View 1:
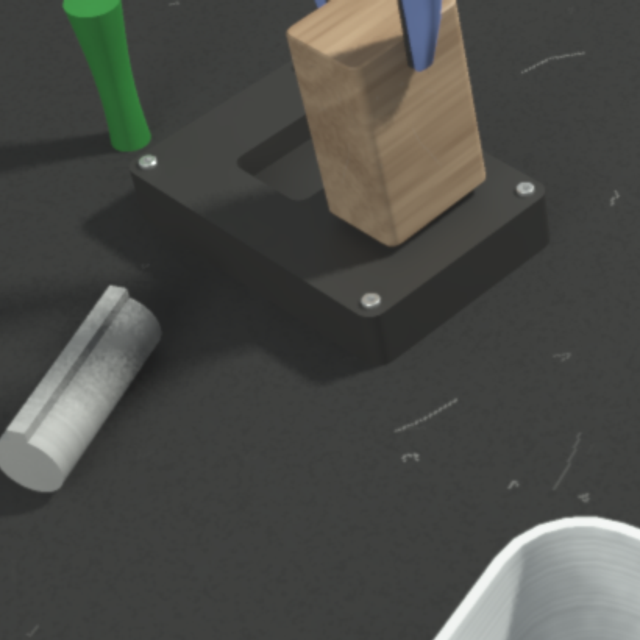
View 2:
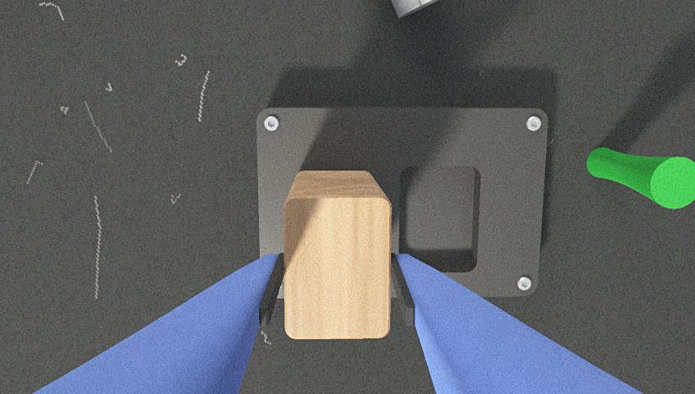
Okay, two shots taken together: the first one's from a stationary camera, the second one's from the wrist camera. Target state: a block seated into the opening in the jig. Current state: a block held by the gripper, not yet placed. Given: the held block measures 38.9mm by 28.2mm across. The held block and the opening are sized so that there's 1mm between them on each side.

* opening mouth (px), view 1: [316, 148]
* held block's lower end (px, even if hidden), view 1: [408, 193]
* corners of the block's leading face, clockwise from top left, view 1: [328, 209], [422, 141], [487, 177], [393, 248]
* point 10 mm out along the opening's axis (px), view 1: [311, 121]
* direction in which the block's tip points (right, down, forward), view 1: [0.05, 0.67, 0.74]
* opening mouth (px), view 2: [439, 220]
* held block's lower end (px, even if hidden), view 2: [333, 223]
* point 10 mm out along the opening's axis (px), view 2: [444, 226]
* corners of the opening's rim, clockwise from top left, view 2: [400, 166], [481, 166], [476, 272], [398, 272]
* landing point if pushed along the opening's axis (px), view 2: [333, 221]
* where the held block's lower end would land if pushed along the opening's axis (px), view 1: [409, 202]
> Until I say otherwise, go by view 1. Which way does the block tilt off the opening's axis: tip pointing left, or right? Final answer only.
right
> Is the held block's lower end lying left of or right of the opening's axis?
right
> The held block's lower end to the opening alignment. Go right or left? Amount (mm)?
23.7 mm left
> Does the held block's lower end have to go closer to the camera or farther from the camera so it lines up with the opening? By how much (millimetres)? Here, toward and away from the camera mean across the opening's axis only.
31.8 mm farther
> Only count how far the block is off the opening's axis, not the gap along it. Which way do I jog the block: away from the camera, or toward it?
away
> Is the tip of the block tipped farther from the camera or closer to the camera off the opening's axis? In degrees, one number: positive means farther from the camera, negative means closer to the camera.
+1.0
